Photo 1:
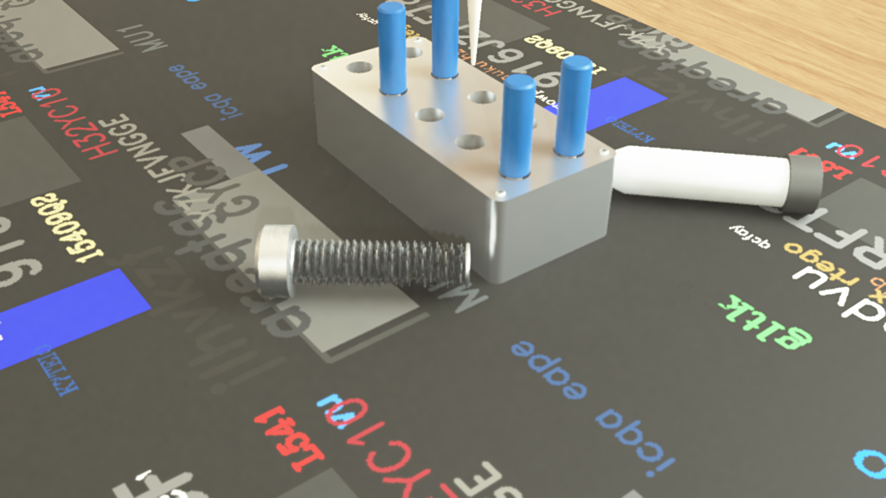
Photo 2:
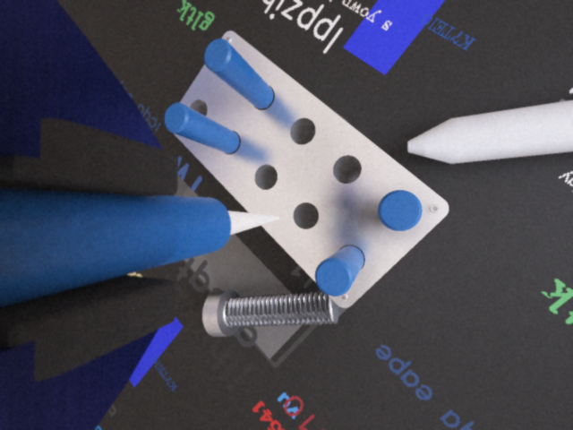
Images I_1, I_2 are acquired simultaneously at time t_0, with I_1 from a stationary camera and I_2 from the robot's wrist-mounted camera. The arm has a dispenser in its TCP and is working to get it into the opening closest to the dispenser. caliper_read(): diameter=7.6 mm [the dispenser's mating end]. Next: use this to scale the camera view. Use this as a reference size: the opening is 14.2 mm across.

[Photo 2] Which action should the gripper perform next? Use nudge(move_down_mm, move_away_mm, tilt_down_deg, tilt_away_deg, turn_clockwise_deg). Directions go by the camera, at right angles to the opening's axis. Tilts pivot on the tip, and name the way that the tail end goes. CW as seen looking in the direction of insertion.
nudge(-0.8, 0.4, -2, 0, 0)
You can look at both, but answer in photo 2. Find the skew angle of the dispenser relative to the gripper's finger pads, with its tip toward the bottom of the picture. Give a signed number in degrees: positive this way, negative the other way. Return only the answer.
-3
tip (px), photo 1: [473, 64]
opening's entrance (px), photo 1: [470, 141]
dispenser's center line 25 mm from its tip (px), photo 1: [474, 9]
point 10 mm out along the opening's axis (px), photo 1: [470, 122]
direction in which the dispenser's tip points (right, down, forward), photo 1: [0.00, 0.79, 0.62]
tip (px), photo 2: [277, 217]
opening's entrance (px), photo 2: [305, 215]
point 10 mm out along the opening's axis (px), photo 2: [299, 215]
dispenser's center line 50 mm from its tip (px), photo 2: [187, 227]
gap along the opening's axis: 38 mm
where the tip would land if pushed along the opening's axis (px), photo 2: [306, 217]
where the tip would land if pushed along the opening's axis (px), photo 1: [470, 142]
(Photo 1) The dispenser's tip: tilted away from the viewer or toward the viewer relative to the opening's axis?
away
